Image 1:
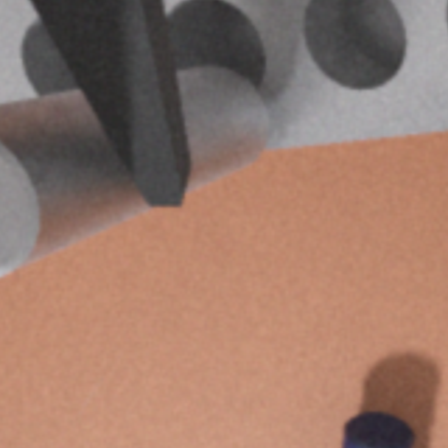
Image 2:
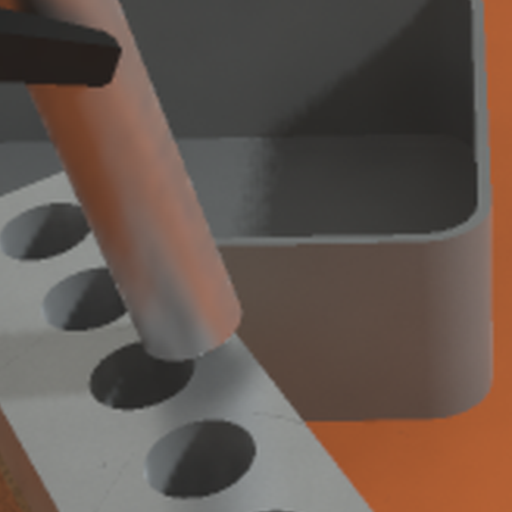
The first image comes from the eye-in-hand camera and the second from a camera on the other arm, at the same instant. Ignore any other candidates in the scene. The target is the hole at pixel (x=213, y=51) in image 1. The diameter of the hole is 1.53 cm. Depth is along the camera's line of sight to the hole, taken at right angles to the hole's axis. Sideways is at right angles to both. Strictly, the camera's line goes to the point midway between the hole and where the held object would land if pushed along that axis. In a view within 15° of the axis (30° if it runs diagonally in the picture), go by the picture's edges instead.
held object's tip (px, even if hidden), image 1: (220, 118)
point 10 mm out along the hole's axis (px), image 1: (190, 62)
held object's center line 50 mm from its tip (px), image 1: (79, 162)
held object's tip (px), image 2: (193, 328)
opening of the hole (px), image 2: (142, 373)
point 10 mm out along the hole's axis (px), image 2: (125, 319)
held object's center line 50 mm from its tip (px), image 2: (66, 30)
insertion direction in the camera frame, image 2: [0.16, 0.77, 0.62]
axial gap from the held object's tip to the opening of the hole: 4 mm
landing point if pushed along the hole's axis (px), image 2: (199, 350)
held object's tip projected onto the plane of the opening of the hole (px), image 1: (229, 113)

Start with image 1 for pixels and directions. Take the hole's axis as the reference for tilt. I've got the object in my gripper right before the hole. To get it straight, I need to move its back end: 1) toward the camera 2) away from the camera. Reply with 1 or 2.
2

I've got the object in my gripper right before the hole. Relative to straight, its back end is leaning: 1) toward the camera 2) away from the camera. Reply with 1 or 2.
1

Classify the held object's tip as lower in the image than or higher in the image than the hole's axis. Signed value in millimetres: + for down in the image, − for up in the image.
+8

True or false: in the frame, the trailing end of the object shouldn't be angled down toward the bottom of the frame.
False

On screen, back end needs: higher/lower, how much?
Lower, 5°

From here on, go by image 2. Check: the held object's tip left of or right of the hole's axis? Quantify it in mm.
right, 9 mm

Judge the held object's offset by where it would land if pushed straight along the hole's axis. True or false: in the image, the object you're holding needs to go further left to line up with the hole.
True
